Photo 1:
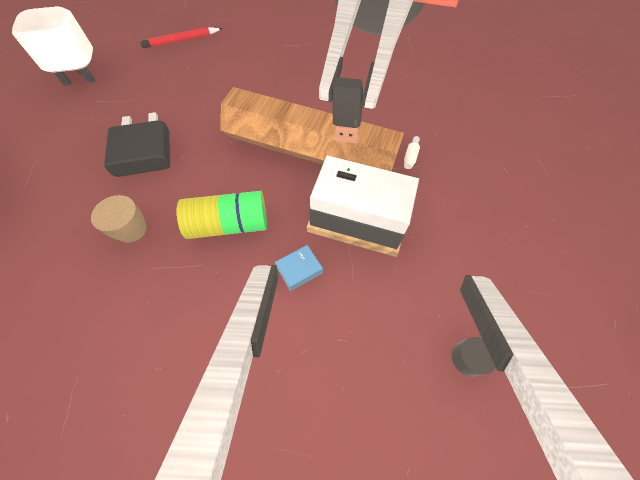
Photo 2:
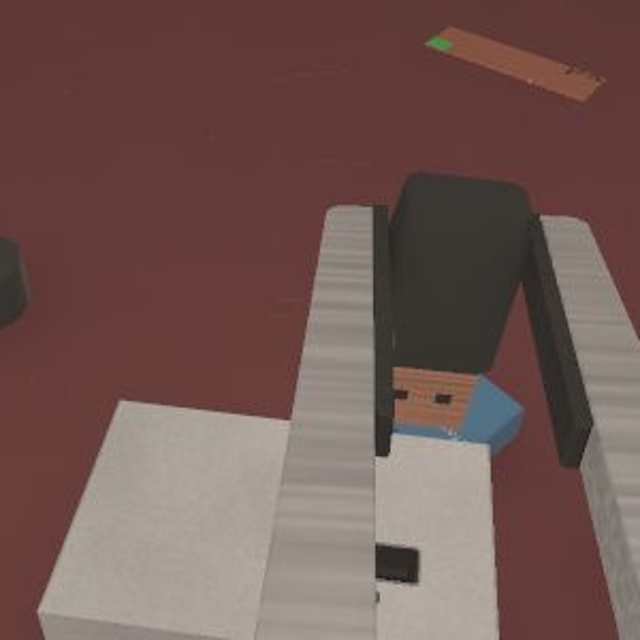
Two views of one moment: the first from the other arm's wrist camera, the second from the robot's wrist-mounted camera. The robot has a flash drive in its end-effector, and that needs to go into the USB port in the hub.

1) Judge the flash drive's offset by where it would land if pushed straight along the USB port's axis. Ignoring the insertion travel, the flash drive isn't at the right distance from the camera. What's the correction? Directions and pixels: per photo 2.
Bring it closer to the camera.
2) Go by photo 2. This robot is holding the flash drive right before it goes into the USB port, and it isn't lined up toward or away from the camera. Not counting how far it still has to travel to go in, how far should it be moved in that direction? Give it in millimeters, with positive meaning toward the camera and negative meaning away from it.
+1.4 mm
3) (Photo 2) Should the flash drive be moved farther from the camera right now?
No
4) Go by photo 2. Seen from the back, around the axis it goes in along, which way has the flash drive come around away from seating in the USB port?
Counterclockwise
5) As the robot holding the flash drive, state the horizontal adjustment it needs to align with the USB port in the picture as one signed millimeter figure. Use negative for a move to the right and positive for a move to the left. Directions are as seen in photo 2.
+2.5 mm
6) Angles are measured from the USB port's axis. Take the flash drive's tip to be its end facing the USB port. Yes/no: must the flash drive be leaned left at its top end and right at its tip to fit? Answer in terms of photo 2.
yes
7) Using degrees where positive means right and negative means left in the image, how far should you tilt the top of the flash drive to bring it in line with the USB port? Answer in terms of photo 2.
-4.4°
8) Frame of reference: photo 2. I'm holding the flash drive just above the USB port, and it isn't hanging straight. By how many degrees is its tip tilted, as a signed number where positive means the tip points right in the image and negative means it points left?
-4.4°
